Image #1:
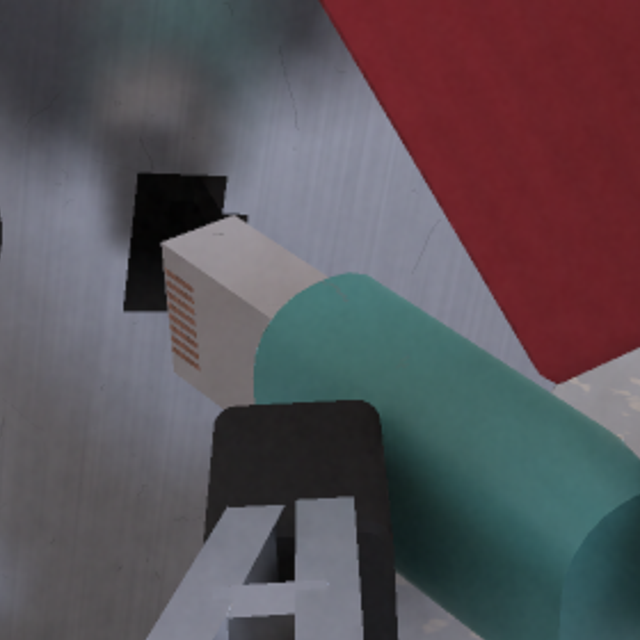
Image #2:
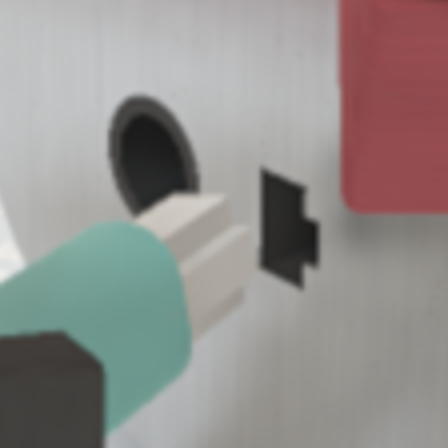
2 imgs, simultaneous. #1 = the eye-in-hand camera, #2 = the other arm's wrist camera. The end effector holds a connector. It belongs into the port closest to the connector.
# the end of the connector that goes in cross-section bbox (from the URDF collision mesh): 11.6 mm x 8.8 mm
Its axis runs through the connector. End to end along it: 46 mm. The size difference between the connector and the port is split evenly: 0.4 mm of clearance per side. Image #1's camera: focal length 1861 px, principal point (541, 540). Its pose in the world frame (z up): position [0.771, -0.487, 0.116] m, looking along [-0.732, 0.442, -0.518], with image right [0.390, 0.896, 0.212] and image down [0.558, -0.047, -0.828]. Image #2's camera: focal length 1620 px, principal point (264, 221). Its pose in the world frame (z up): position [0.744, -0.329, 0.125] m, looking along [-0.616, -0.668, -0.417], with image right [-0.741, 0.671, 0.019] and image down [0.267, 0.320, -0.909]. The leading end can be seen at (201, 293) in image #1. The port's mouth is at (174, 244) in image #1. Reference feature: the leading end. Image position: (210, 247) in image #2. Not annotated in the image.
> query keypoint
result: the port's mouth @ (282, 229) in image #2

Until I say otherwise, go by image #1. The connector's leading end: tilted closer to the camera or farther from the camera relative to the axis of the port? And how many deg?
Closer, 10°

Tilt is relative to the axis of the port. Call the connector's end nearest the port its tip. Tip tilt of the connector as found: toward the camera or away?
As found, the tip is tilted 10° toward the camera.

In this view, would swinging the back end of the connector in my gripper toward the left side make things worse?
No

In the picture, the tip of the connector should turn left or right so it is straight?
right

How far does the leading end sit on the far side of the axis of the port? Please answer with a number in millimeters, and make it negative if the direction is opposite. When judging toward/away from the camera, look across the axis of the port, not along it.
-0.8

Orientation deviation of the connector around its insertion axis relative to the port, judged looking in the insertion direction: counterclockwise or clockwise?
counterclockwise

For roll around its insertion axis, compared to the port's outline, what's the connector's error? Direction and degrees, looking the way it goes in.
Counterclockwise 12°
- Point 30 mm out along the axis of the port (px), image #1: (280, 433)
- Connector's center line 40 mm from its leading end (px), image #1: (555, 542)
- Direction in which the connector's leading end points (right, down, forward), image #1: [-0.68, -0.48, 0.55]
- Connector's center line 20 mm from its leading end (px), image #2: (107, 321)
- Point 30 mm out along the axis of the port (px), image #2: (56, 312)
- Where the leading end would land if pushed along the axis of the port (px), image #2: (279, 222)
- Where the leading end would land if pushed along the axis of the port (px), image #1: (170, 237)

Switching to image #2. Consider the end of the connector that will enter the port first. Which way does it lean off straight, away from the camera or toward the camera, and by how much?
Away from the camera, 18°
